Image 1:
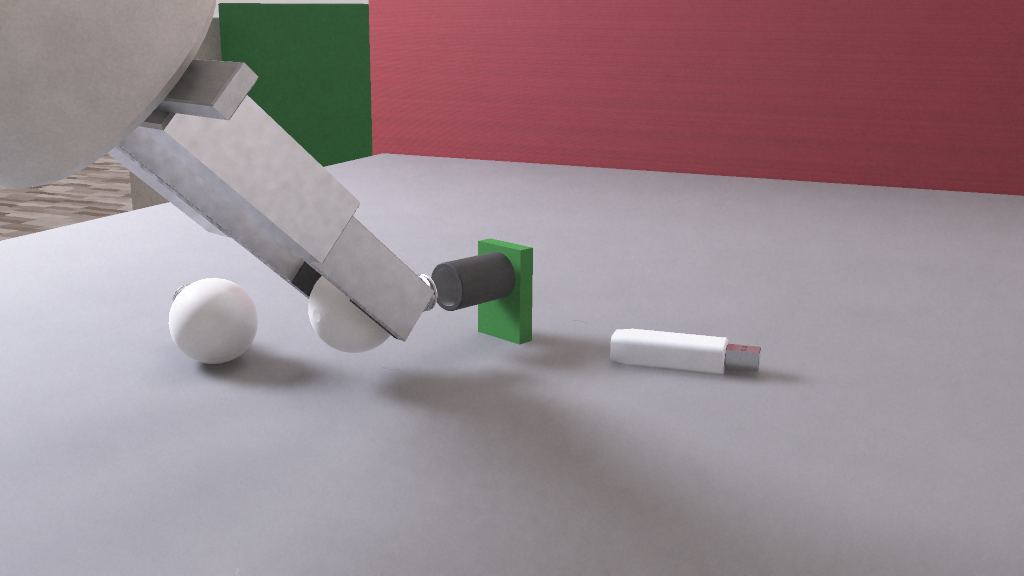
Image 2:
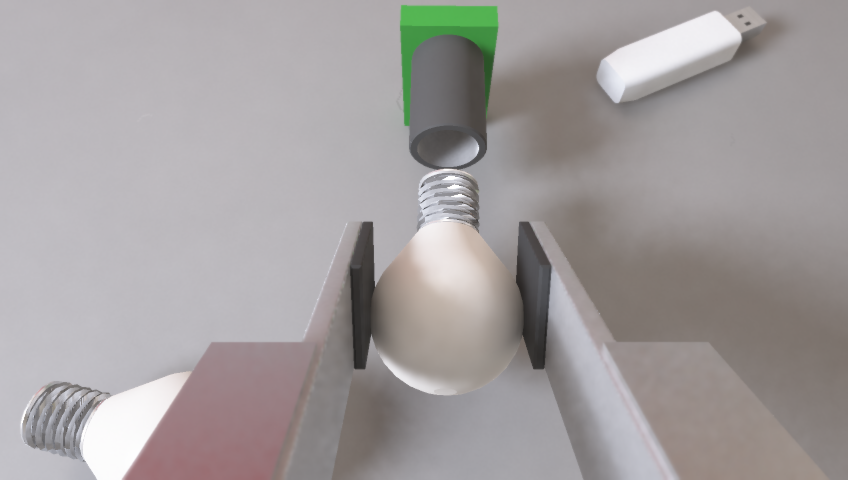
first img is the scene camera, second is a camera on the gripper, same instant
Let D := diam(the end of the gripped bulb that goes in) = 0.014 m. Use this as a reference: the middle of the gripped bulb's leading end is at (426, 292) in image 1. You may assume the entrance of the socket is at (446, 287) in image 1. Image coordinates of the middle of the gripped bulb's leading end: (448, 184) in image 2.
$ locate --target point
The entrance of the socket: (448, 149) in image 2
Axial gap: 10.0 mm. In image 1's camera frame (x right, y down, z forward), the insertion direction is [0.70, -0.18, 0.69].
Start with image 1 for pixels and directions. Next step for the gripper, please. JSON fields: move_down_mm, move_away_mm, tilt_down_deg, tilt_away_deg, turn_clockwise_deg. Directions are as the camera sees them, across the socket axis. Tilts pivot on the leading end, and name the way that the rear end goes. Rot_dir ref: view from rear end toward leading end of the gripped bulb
{"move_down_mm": -0.1, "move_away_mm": 0.1, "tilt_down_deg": 1, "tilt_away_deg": -1, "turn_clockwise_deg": 0}
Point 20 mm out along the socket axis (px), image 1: (404, 296)
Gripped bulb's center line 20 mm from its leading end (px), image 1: (382, 301)
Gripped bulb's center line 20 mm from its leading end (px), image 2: (447, 262)
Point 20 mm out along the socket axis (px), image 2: (448, 222)
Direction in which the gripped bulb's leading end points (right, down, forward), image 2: [0.03, -0.87, 0.48]
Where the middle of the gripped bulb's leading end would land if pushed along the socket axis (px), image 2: (448, 149)
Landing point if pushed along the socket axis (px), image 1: (446, 287)
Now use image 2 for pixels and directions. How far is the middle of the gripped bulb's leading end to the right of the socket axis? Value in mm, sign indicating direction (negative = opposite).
0
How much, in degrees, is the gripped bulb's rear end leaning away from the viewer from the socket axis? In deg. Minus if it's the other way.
0
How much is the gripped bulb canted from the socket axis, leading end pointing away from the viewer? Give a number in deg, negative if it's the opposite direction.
0
